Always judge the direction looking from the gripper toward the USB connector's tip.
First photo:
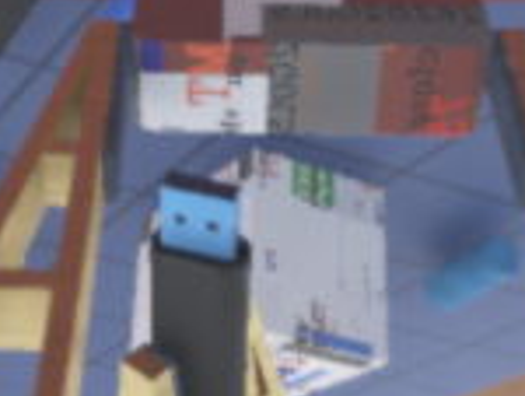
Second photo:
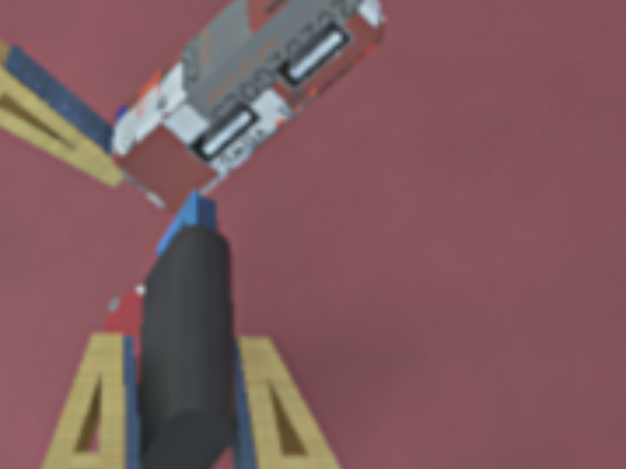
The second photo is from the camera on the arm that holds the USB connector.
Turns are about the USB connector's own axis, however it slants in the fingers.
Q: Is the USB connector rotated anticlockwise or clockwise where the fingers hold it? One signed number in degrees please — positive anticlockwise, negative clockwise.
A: -24.6
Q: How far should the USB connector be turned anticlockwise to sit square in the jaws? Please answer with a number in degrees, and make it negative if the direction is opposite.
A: 24.6
